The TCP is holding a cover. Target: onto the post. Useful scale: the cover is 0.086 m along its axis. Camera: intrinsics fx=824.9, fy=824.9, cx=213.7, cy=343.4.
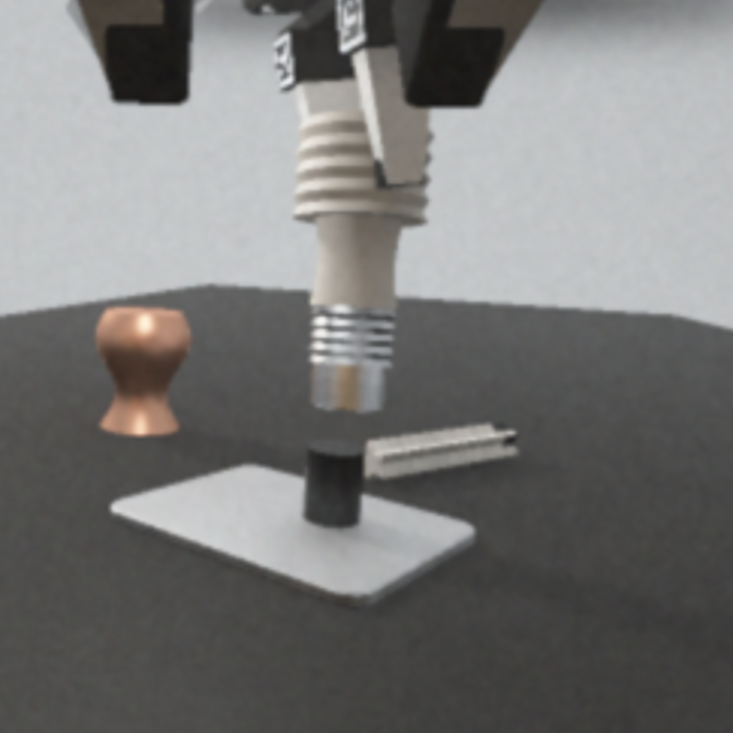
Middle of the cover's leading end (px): [346, 406]
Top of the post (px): [336, 447]
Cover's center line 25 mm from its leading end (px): [352, 326]
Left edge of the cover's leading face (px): [310, 404]
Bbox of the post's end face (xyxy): [306, 440, 365, 455]
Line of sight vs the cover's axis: 84°
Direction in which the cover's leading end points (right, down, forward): [-0.06, 1.00, 0.03]
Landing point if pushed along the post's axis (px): [344, 437]
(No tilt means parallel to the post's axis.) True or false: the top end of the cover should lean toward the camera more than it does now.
True
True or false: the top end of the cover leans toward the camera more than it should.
False
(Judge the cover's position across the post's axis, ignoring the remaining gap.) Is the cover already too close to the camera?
No
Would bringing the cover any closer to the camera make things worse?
No
